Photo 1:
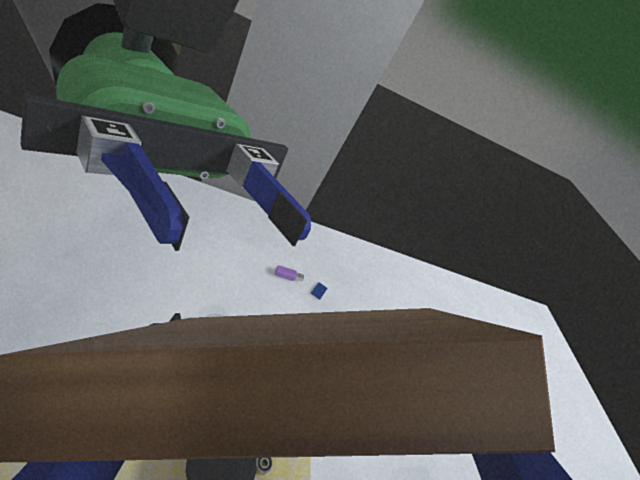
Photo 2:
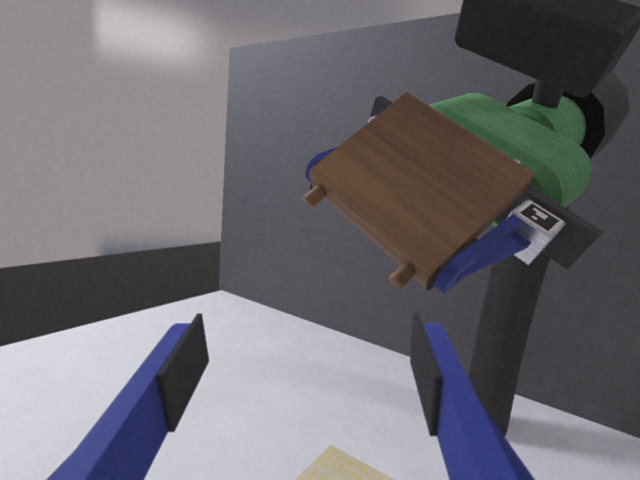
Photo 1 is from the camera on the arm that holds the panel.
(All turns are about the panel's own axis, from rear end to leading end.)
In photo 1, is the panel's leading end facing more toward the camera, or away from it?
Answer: away
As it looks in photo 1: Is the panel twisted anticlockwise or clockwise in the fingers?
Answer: anticlockwise
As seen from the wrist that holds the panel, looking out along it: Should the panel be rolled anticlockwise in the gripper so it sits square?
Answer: no
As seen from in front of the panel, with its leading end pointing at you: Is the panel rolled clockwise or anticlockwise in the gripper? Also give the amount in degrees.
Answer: 2° clockwise
